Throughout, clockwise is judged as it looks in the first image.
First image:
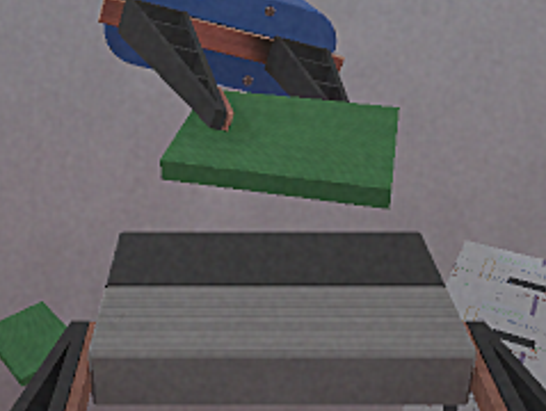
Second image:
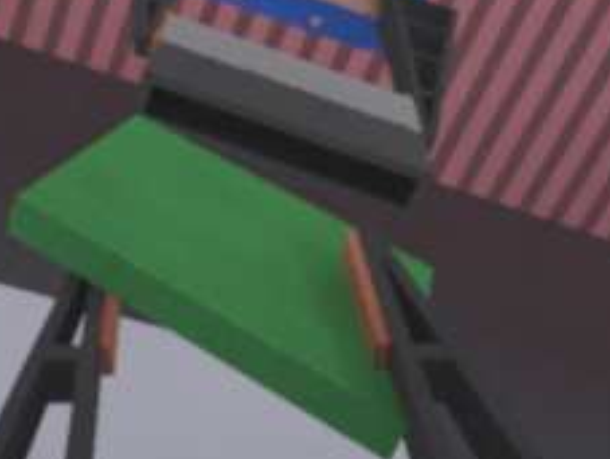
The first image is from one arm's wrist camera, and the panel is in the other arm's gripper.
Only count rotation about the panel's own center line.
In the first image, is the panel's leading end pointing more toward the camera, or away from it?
toward

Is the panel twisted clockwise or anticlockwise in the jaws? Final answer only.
anticlockwise

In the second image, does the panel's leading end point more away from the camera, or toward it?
away

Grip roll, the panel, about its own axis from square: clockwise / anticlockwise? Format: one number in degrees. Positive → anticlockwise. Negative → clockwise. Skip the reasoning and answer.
21
